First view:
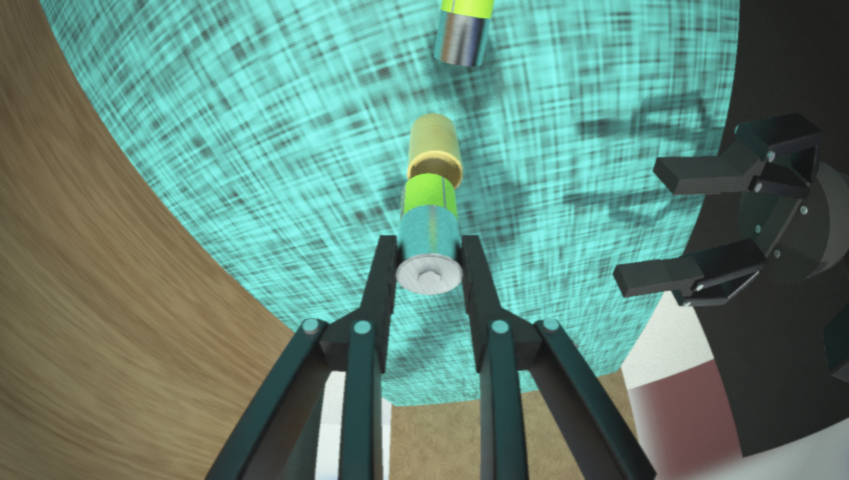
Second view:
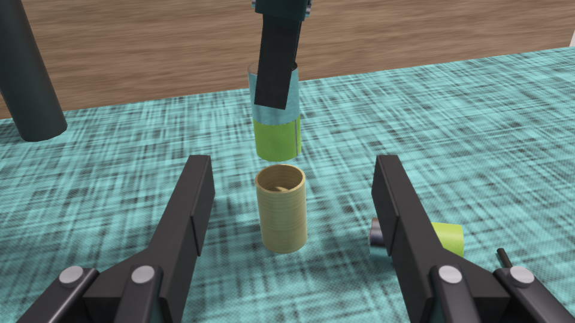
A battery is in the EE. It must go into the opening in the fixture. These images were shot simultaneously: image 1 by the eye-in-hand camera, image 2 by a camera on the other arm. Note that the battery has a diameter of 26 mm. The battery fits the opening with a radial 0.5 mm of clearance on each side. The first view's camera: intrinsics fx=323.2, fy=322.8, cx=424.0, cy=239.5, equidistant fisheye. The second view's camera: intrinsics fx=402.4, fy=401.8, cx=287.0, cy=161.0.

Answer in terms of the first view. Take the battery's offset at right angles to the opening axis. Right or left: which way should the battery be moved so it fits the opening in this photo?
right
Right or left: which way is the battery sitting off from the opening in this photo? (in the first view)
left
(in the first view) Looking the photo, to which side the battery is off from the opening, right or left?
Left
